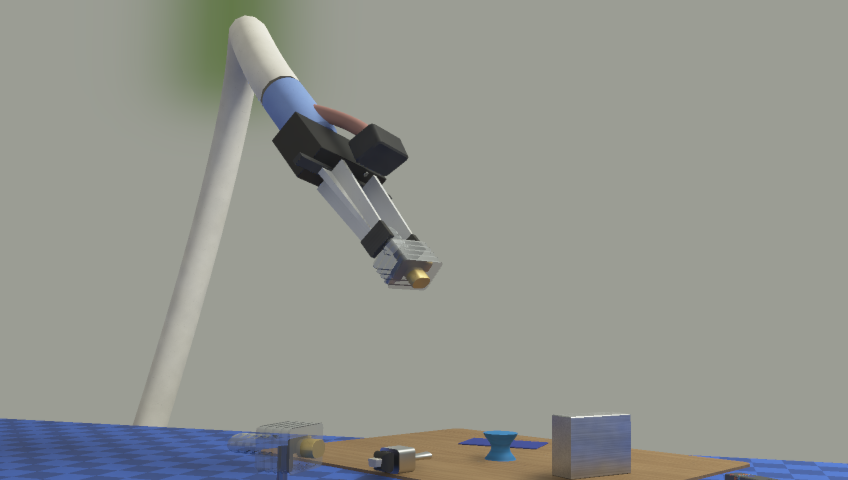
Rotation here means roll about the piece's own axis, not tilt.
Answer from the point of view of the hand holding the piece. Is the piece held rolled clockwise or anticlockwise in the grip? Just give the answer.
Clockwise
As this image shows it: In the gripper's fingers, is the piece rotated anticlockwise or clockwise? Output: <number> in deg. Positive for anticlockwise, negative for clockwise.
13
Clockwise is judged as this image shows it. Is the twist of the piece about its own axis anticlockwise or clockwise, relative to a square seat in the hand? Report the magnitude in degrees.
Anticlockwise, 13°
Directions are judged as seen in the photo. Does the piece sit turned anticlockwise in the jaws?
Yes
